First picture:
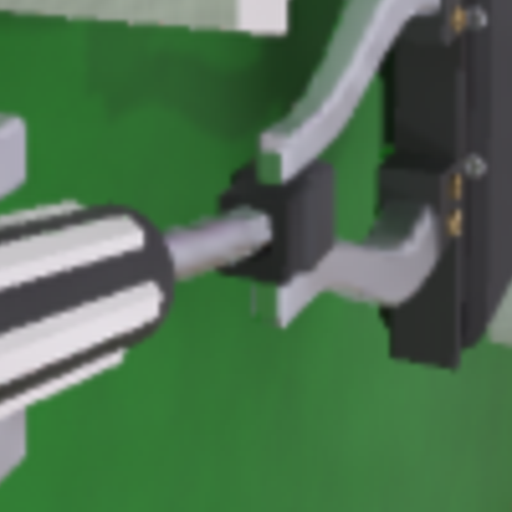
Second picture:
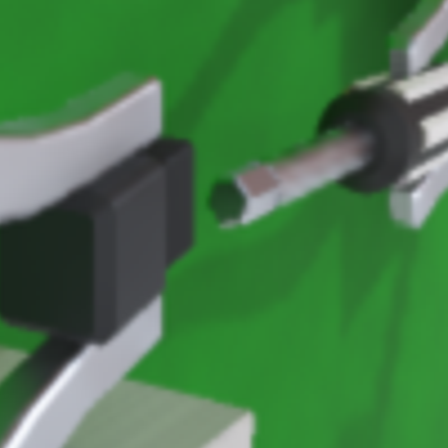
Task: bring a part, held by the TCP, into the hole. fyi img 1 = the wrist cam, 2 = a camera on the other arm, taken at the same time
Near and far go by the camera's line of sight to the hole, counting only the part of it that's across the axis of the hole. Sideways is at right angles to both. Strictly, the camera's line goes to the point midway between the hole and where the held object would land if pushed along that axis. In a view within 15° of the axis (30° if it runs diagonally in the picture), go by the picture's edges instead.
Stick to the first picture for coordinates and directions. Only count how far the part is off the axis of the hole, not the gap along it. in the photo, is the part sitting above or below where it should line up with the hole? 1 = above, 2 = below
1
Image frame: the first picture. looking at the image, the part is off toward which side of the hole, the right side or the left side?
the right side
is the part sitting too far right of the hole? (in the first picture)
yes
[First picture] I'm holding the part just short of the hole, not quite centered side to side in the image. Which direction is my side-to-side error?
Rightward.
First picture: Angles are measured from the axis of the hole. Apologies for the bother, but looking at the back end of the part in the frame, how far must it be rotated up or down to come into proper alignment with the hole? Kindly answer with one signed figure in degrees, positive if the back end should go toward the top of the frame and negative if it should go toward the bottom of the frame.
-10°
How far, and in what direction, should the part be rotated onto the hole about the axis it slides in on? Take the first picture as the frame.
17 degrees clockwise
